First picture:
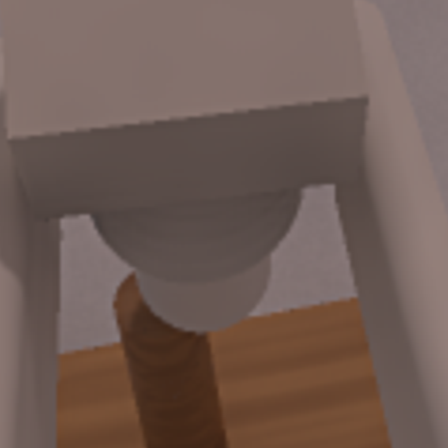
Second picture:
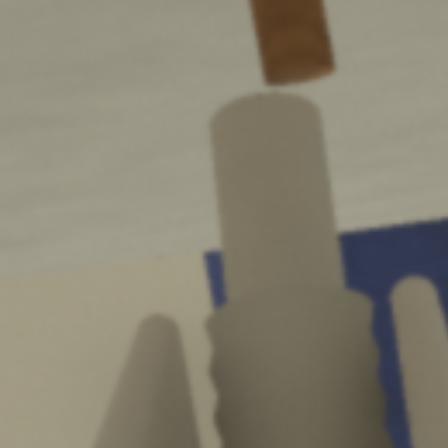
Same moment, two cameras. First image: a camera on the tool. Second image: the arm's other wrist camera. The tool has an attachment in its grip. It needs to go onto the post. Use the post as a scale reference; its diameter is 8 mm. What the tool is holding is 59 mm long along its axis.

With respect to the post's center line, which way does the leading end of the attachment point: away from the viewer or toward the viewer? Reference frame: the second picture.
Away

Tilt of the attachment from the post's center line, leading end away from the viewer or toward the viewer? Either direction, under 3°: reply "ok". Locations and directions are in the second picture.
Away

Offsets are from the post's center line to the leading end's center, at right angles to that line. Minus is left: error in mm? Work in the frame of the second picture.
-4.6 mm

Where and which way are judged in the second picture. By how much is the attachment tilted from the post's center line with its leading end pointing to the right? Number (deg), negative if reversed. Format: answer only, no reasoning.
3
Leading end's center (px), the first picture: (203, 265)
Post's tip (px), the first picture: (157, 300)
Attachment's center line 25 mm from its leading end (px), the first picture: (193, 166)
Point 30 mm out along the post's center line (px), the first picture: (112, 79)
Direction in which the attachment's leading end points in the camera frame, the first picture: [-0.02, 0.51, 0.86]
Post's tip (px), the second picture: (300, 76)
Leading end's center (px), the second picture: (264, 118)
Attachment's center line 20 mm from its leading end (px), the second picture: (285, 290)
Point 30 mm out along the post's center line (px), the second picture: (352, 351)
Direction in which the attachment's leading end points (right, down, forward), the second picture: [-0.12, -0.90, 0.41]
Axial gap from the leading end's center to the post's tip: 3.7 mm
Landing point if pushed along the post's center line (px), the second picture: (258, 85)
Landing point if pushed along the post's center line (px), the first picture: (207, 290)
